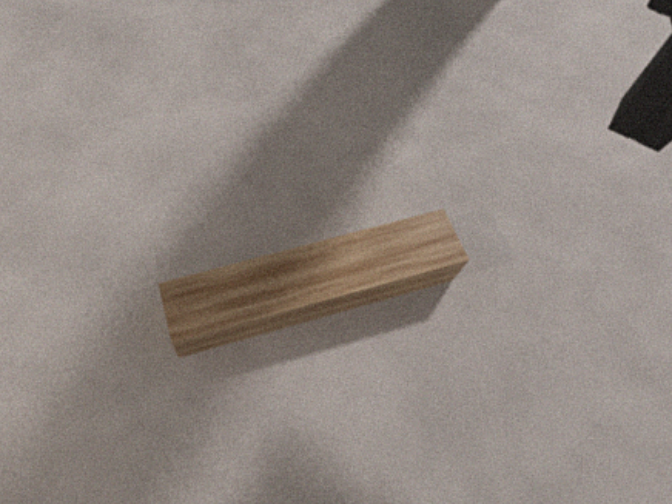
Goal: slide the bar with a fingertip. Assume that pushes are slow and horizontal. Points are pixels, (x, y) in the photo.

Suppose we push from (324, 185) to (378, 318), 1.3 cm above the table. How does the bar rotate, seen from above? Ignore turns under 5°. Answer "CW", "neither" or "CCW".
CW
